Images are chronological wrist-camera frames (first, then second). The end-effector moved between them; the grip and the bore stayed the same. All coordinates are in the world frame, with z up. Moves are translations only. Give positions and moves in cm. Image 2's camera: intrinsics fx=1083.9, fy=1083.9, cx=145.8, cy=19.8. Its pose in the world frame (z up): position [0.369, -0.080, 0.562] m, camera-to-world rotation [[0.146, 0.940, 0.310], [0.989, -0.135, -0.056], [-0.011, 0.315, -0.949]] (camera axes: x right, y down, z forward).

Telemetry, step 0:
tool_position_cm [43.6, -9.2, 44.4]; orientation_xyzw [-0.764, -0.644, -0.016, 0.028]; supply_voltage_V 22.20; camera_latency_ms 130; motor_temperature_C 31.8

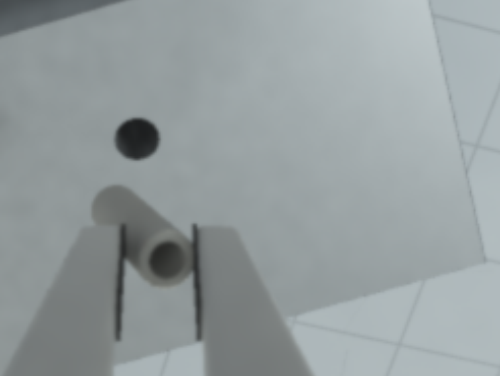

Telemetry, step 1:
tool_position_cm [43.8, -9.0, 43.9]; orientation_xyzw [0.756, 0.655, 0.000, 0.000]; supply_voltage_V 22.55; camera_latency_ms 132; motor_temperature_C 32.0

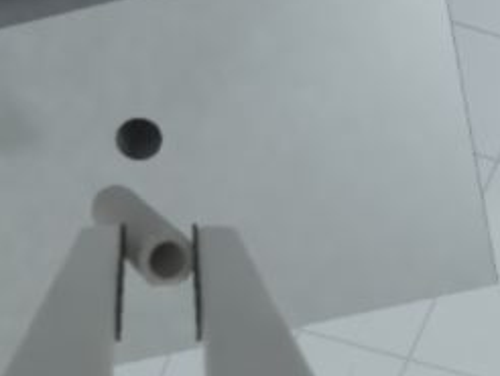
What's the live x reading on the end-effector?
43.8 cm
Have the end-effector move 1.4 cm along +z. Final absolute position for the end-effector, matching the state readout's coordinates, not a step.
[43.8, -9.0, 45.3]
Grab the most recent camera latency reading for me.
132 ms
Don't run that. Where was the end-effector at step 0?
[43.6, -9.2, 44.4]
